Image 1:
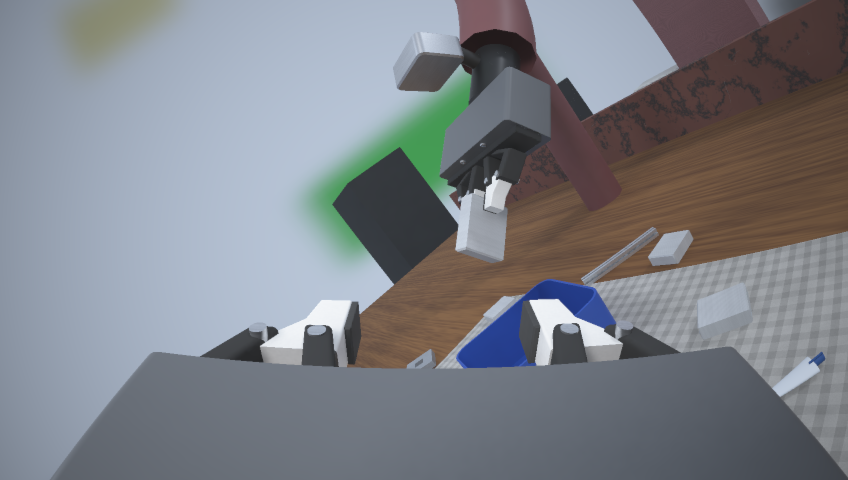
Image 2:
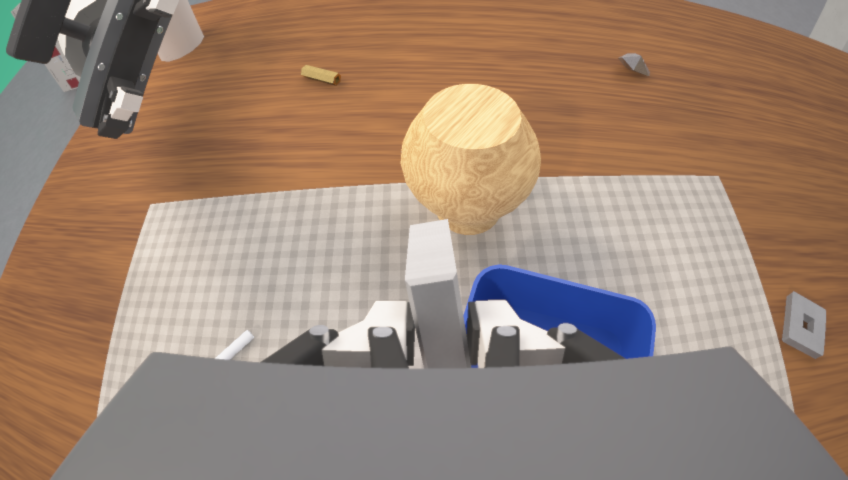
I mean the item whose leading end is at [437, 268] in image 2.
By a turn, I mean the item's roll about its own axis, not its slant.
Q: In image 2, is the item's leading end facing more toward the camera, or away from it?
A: away
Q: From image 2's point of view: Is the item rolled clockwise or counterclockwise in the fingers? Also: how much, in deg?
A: counterclockwise, 10 degrees
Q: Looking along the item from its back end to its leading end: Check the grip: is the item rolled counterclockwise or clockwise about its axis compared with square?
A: counterclockwise
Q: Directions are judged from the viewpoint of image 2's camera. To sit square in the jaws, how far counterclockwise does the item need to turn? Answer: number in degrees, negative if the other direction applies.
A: -10
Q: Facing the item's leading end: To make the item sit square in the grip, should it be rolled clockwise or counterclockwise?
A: counterclockwise
